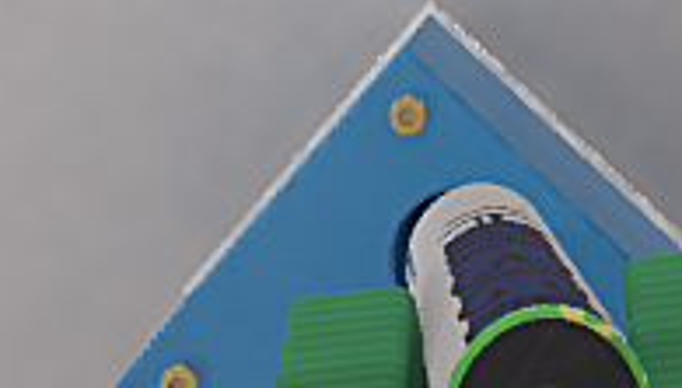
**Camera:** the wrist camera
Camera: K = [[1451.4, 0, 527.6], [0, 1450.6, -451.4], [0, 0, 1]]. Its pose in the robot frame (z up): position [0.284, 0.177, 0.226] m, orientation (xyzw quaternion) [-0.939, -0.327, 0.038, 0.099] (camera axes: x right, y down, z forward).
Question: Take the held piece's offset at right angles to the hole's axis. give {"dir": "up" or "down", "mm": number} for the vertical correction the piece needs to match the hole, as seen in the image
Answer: {"dir": "down", "mm": 7.2}

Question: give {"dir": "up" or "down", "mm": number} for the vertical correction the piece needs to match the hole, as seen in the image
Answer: {"dir": "down", "mm": 7.2}

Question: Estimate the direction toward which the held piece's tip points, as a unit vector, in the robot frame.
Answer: [-0.07, -0.12, -0.99]

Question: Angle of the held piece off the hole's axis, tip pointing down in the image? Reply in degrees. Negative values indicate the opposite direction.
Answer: 3

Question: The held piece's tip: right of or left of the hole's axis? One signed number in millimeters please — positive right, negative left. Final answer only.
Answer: 3.8

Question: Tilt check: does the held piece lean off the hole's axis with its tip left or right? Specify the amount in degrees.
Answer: 7° left

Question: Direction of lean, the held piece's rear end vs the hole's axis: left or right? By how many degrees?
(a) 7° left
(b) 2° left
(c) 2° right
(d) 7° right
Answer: d

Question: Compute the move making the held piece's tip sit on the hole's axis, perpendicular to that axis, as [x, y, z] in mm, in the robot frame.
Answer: [1.5, -8.0, 0.0]

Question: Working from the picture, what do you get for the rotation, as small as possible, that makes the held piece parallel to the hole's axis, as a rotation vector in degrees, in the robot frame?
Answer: [7, -4, 0]

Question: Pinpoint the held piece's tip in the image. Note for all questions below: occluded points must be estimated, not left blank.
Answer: (479, 260)

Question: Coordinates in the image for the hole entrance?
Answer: (456, 260)

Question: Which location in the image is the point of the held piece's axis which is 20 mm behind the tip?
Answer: (500, 311)

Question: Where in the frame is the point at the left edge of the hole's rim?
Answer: (392, 260)

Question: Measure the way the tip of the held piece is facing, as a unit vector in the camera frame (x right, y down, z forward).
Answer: [-0.12, 0.25, 0.96]

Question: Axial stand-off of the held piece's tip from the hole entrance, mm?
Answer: Hard to tell when looking along the axis: about 25 to 45 mm. A side view would help.

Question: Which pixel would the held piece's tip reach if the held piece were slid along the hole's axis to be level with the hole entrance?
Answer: (489, 194)

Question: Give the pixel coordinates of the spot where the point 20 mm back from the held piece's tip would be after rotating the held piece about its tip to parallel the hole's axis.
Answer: (470, 324)

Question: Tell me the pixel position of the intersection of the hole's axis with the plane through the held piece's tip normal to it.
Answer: (439, 341)
